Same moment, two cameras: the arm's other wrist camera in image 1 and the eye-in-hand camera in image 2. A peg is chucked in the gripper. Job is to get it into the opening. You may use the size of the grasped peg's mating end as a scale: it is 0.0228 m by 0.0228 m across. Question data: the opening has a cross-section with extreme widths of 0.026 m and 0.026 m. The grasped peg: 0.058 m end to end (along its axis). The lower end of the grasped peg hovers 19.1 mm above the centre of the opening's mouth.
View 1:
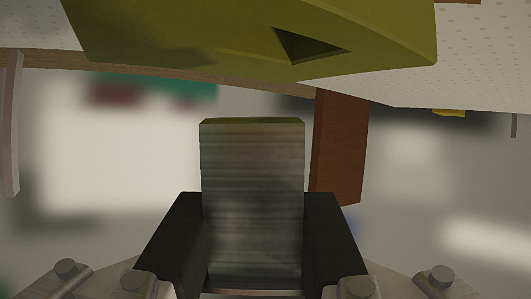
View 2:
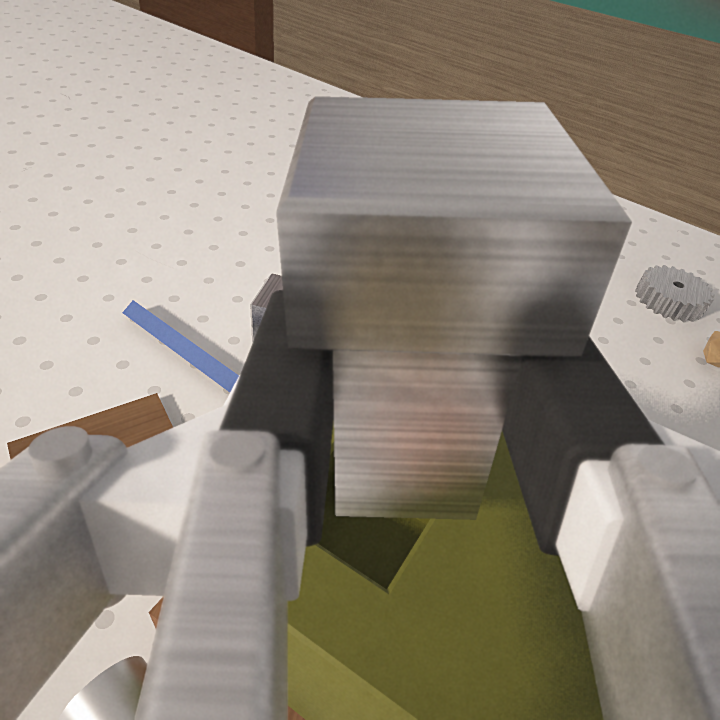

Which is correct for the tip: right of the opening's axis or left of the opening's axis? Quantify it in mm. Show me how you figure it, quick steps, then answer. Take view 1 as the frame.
Tip at (254, 117), opening at (278, 49)
Gap along the axis ≈ 19.1 mm
Pushed straight in, it lands at (260, 43)
Its miss has a component of 18.8 px left
Scale that way ≈ 3.79 px/mm
Offset = 18.8 / 3.79 = 5.0 mm
Answer: 5.0 mm left
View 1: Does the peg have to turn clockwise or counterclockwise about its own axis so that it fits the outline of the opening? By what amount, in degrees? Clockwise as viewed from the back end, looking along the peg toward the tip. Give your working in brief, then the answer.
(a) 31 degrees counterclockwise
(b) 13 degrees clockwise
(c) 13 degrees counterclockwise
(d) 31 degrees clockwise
Across its tip, its midline runs from (214, 117) to (295, 116)
Matched to the opening, that would run from (216, 117) to (288, 116)
So it's rolled about 31° counterclockwise
Answer: d
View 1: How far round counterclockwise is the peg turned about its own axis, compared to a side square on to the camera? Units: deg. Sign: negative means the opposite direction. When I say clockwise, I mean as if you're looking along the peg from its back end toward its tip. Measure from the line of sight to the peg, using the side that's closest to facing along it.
4
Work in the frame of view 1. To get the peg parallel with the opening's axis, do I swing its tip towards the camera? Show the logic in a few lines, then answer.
Tip at (254, 117)
50 mm back along its center line: (257, 288)
If it were straight, that would be at (244, 292)
The difference has a component of 4.0 px away from the camera
At about 1.81 px/mm, that's 4.0 / 1.81 = 2.2 mm
Its back end leans asin(2.2 / 50) = 3° that way, so its tip points towards the camera
Answer: no
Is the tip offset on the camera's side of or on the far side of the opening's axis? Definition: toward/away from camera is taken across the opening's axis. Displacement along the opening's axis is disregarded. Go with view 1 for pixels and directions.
camera's side
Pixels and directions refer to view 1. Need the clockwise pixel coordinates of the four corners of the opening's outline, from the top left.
(216, 50), (259, 25), (347, 51), (290, 64)
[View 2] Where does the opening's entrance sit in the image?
(365, 500)
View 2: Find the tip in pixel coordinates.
(402, 465)
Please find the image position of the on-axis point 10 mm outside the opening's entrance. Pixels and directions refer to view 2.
(370, 473)
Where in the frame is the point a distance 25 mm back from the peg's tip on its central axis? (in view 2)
(414, 361)
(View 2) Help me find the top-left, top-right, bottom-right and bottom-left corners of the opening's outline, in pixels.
(347, 431), (448, 488), (387, 587), (276, 513)
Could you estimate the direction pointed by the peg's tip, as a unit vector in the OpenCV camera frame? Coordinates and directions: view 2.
[-0.02, 0.75, 0.66]
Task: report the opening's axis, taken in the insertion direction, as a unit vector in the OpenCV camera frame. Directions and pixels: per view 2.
[-0.09, 0.71, 0.69]
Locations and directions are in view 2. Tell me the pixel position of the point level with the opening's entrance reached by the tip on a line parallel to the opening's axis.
(388, 520)
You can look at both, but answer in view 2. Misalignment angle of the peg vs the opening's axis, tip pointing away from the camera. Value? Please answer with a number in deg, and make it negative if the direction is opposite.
-2
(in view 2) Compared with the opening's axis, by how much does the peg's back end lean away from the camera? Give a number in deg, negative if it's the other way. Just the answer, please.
2
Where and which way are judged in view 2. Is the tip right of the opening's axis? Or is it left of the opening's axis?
right
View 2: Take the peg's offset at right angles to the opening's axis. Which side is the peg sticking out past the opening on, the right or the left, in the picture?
right
